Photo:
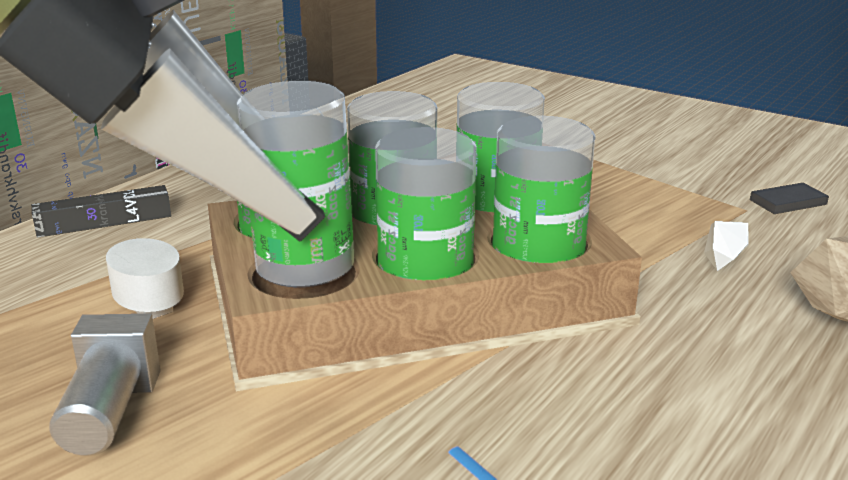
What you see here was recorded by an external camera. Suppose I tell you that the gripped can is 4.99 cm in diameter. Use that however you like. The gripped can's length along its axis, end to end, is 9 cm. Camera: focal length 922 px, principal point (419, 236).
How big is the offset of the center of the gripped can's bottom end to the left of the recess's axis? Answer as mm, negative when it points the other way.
-1.0

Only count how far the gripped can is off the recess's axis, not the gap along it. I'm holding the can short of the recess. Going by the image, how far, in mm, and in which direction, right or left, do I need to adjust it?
1.0 mm, left

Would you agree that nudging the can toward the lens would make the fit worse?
No

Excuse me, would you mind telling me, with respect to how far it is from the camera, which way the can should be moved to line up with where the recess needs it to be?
Nearer the camera

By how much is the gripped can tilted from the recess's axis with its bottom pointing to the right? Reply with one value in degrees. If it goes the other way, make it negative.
1

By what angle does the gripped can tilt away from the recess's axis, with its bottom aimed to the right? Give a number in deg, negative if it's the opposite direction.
1
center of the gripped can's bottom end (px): (305, 264)
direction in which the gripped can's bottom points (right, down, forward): [0.02, 0.89, 0.45]
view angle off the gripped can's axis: 62 deg
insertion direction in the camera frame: [0.00, 0.90, 0.44]

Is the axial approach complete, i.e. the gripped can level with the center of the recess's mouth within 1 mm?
yes
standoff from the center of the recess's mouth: 0.6 mm
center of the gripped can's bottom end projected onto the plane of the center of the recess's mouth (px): (305, 266)
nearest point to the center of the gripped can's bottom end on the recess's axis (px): (303, 269)
